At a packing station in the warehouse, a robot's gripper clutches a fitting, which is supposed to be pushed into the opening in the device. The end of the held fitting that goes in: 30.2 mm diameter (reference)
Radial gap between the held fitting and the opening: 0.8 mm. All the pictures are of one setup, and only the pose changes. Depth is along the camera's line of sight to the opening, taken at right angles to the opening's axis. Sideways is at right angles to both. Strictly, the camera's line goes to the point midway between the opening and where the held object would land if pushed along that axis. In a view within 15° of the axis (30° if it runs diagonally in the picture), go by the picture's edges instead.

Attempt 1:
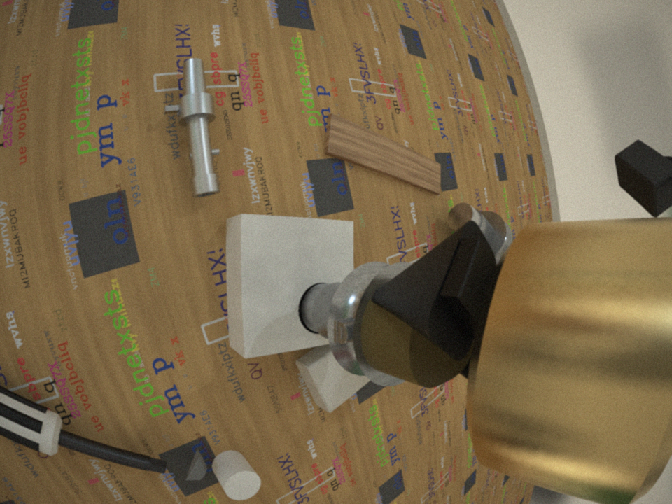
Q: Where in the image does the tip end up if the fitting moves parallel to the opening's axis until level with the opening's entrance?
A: (321, 307)
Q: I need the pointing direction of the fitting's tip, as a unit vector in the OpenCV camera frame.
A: [-0.60, 0.00, 0.80]

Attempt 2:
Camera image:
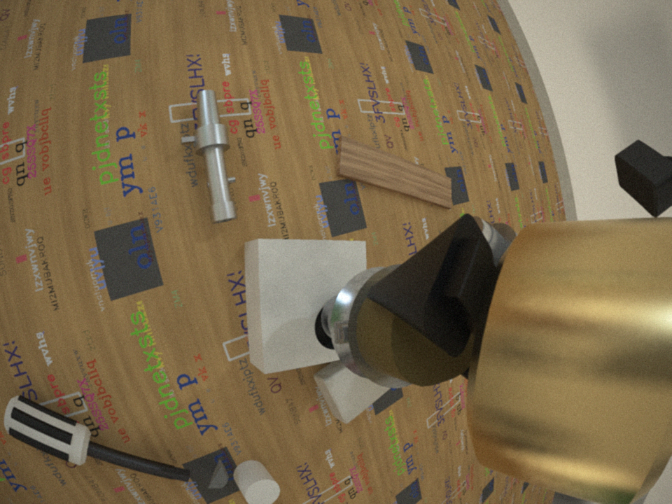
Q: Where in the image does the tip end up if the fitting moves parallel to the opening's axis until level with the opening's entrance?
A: (339, 316)
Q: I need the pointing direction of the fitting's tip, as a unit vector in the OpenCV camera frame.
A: [-0.43, 0.10, 0.90]

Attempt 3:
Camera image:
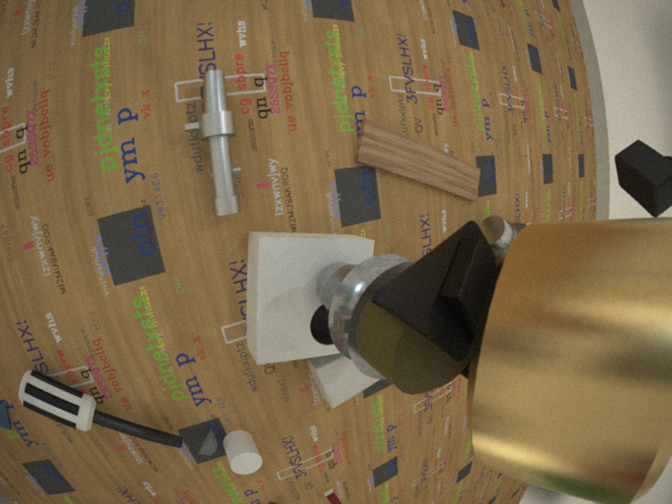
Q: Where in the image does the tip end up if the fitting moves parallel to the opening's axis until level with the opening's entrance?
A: (335, 283)
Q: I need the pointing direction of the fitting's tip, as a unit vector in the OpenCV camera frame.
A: [-0.46, -0.20, 0.86]

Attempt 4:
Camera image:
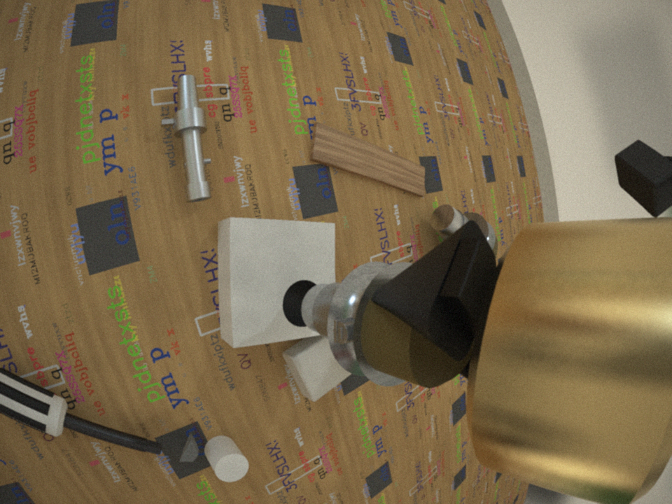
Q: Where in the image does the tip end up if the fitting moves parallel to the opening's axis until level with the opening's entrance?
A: (303, 303)
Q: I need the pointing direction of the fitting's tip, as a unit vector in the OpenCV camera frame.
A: [-0.60, 0.00, 0.80]

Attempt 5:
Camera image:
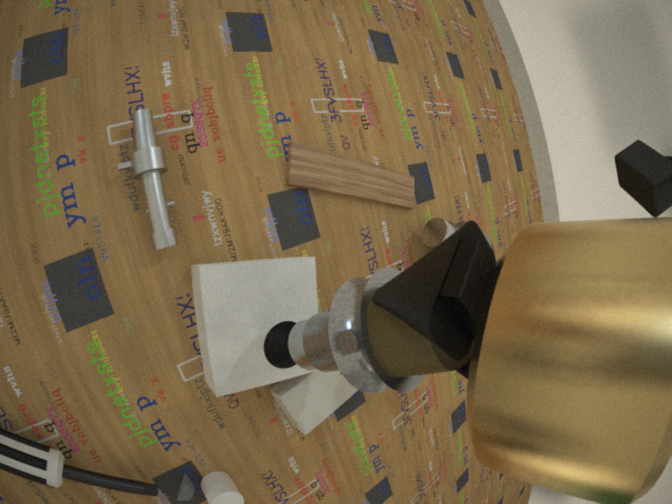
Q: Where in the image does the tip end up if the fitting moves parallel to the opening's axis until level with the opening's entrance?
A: (290, 337)
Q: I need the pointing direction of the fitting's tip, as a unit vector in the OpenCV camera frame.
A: [-0.72, 0.30, 0.63]

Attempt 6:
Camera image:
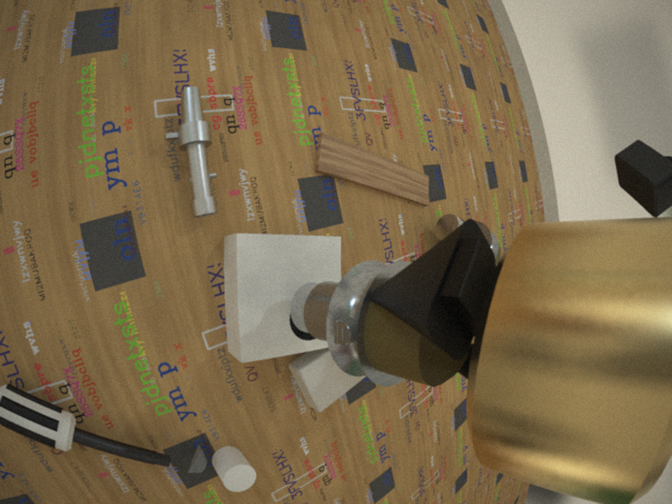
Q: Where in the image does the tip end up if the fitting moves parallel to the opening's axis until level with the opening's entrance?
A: (294, 303)
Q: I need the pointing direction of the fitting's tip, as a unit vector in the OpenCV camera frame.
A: [-0.69, -0.01, 0.72]

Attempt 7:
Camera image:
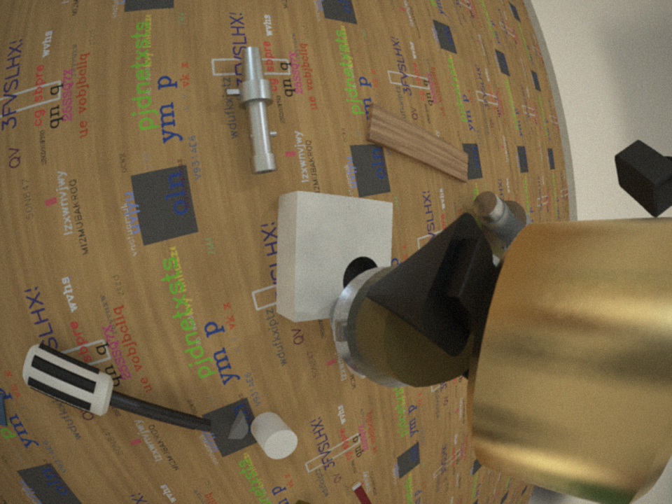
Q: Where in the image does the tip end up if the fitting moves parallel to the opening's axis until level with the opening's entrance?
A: (344, 313)
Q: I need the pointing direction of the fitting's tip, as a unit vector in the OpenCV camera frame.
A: [-0.35, 0.09, 0.93]

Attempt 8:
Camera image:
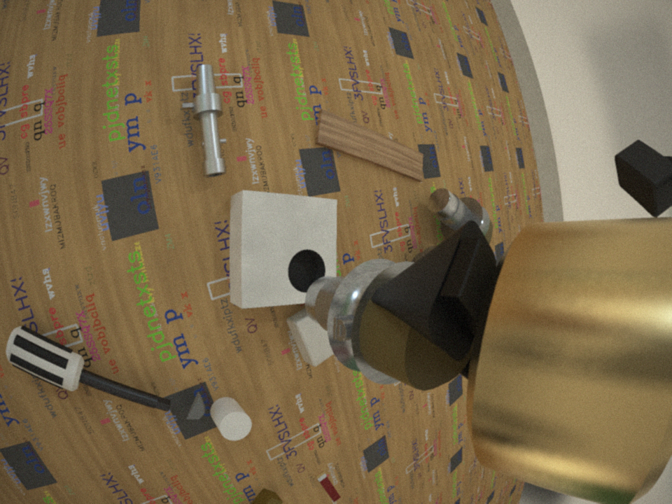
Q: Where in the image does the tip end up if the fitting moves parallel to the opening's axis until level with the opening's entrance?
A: (295, 292)
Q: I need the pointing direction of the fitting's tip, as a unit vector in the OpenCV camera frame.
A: [-0.57, -0.07, 0.82]
